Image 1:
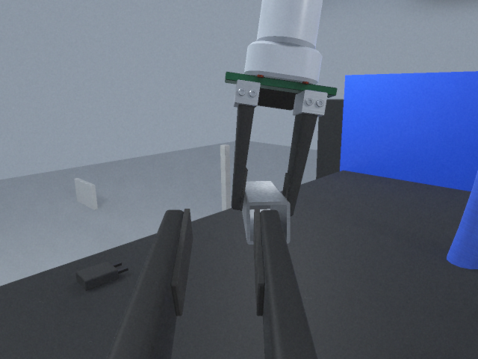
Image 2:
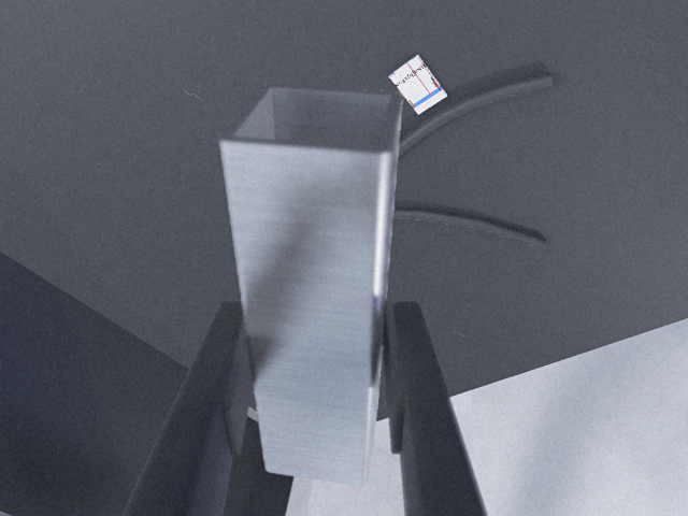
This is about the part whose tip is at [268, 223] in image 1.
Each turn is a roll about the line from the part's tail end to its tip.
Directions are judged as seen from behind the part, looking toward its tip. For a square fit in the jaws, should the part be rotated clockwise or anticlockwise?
anticlockwise
